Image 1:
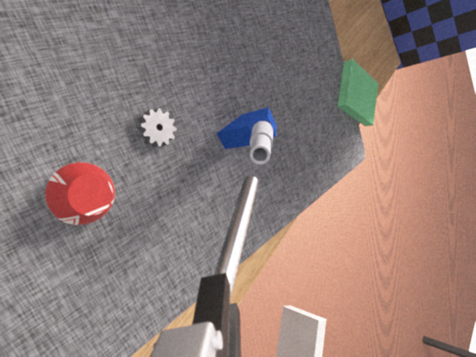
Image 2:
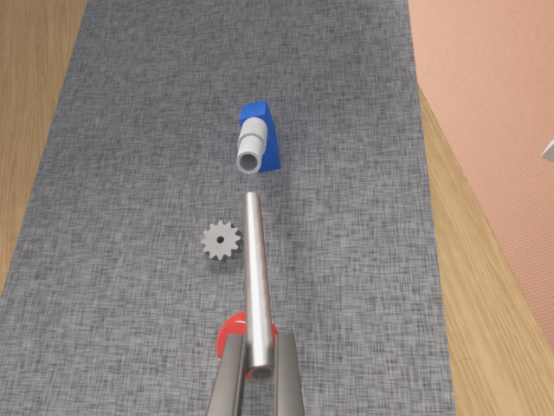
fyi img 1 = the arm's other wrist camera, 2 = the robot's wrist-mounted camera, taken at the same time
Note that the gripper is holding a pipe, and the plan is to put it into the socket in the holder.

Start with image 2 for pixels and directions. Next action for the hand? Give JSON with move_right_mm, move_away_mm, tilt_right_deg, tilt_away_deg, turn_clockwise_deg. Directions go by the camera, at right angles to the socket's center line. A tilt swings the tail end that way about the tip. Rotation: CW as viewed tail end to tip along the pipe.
{"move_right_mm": -5.2, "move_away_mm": -5.1, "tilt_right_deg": -7, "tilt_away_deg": -6, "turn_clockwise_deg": 0}
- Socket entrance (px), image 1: (260,155)
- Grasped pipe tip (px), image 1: (250,182)
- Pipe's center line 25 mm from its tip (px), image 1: (244,204)
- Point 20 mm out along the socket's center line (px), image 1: (259,165)
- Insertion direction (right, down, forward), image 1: [0.10, -0.43, 0.90]
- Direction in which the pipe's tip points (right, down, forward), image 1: [0.19, -0.53, 0.83]
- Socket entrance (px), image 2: (248,162)
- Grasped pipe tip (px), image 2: (251,199)
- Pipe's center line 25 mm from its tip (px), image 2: (253,229)
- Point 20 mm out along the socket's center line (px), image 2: (245,176)
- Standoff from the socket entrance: 36.4 mm
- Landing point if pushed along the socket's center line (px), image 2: (255,171)
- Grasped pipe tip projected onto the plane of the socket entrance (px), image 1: (253,161)

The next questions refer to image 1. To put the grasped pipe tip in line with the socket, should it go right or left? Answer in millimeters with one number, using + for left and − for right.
-4.2

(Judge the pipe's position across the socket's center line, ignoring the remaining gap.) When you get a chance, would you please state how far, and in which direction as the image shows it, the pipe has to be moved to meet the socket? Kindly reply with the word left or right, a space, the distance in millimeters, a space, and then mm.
right 4.2 mm

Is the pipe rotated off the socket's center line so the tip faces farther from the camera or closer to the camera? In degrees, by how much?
7° closer

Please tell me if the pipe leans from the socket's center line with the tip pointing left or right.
Right

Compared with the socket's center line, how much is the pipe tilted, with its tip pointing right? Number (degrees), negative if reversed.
4
